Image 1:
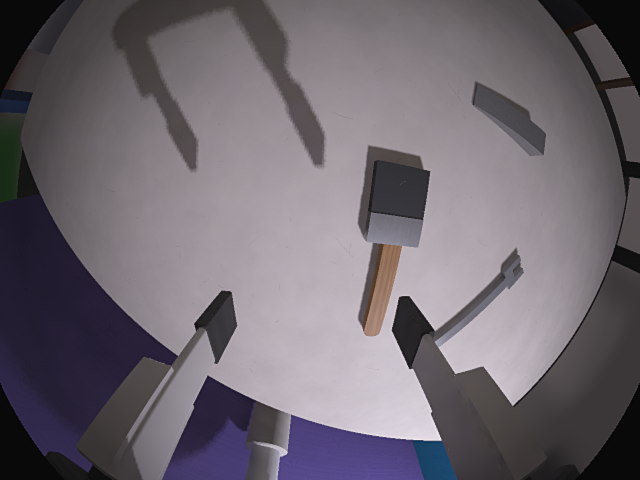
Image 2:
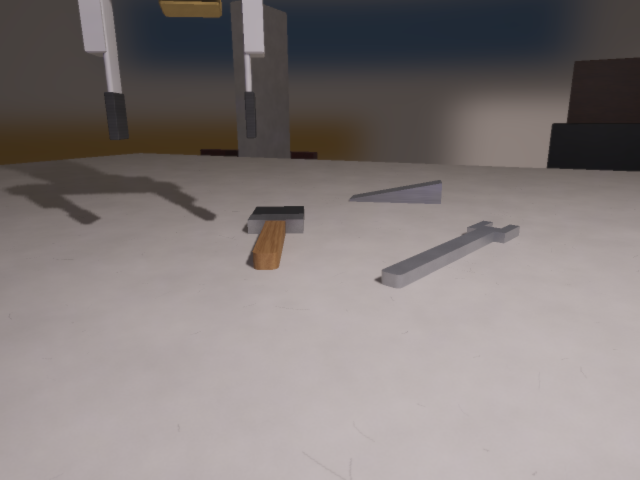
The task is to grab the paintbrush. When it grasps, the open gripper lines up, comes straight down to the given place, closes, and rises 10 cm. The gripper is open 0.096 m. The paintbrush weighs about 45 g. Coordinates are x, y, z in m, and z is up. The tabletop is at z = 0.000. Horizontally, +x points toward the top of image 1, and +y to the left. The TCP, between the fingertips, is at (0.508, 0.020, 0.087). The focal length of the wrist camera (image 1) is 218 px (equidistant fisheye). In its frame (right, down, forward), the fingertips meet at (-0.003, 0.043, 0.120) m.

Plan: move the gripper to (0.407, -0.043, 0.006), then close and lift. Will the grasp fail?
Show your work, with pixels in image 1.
Open fingertips: (330, 346) and (410, 342)
Their height above the table: 0.006 m
Way in: clear.
Between the pads: nothing. They close 0.008 m to the side of it.
Answer: Yes
